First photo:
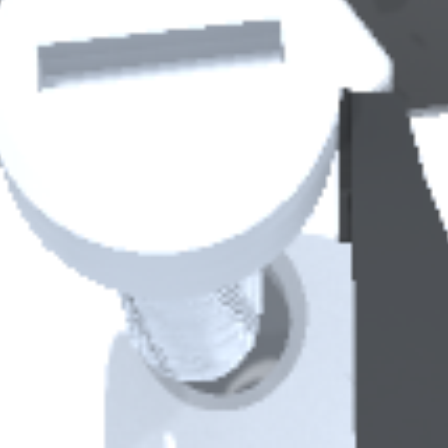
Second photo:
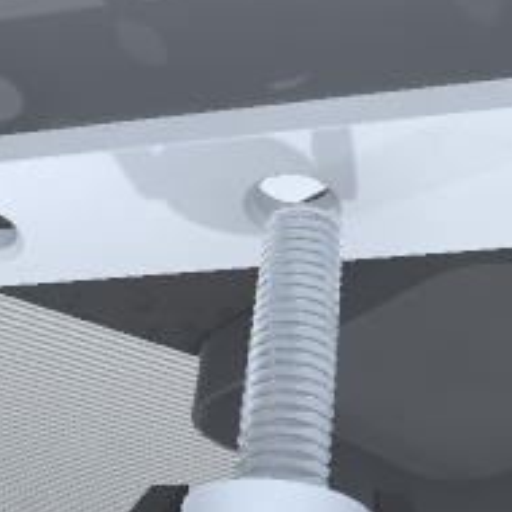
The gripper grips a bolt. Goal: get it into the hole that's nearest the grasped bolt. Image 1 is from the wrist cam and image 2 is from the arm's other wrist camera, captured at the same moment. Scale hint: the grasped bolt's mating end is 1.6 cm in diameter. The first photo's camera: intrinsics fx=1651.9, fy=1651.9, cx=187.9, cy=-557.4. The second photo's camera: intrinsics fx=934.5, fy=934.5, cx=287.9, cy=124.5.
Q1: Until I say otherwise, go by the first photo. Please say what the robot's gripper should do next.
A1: Move the bolt 3 mm right and 1 mm up in the image. Then guide it straight in.
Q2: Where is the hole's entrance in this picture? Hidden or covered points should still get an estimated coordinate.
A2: (220, 313)
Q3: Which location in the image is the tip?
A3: (193, 307)
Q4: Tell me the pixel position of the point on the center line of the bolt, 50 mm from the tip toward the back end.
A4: (171, 142)
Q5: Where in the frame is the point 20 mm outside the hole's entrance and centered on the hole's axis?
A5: (211, 263)
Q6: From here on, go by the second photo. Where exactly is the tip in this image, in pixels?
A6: (304, 227)
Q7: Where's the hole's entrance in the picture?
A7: (292, 207)
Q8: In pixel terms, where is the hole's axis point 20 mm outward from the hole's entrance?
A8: (285, 289)
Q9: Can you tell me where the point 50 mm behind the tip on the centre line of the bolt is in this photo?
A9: (281, 477)
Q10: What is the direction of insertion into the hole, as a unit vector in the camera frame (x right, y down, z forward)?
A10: [0.07, -0.72, 0.69]
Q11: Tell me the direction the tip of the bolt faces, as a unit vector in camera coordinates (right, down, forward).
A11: [0.08, -0.74, 0.66]
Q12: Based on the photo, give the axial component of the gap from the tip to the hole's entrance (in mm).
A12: 6 mm
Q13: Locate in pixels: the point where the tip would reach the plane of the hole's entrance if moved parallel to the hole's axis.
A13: (305, 204)
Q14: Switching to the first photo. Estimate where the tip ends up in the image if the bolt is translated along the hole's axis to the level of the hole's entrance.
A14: (196, 321)
